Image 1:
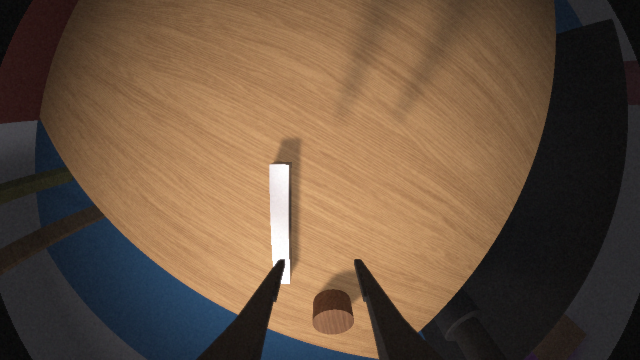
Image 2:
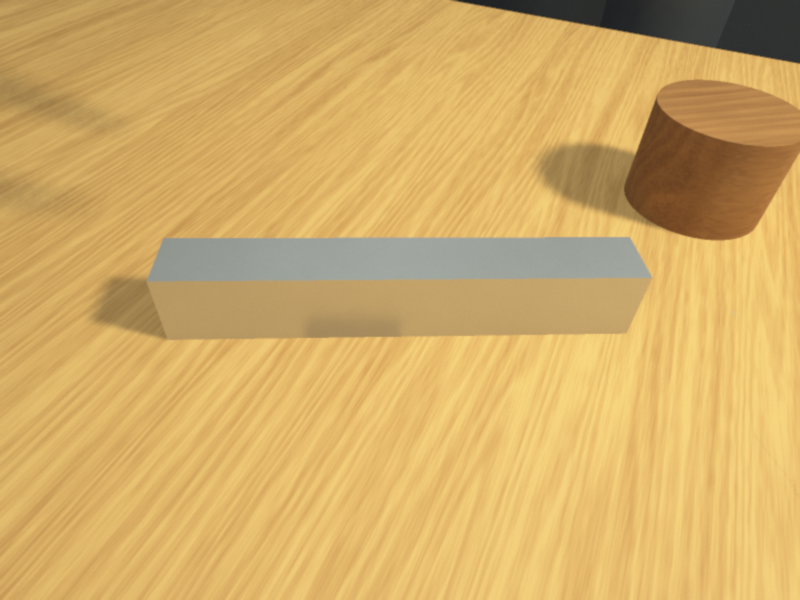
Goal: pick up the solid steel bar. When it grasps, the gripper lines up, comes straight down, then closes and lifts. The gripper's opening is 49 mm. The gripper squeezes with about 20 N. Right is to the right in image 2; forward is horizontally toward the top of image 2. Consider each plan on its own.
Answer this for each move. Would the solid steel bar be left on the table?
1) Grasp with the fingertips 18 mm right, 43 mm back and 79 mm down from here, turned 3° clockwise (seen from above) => No
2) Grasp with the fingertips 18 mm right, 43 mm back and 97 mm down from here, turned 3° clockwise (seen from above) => No
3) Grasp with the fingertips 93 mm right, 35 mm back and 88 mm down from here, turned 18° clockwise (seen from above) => Yes
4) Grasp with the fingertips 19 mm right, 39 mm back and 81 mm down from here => No
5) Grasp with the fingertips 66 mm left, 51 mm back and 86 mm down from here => Yes
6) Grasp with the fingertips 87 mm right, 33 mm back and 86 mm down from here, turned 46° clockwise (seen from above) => Yes
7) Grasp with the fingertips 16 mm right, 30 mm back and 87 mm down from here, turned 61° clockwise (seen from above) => Yes
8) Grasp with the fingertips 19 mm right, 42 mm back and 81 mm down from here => No
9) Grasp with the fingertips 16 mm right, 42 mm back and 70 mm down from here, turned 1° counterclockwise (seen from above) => Yes
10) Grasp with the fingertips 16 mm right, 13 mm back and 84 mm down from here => Yes
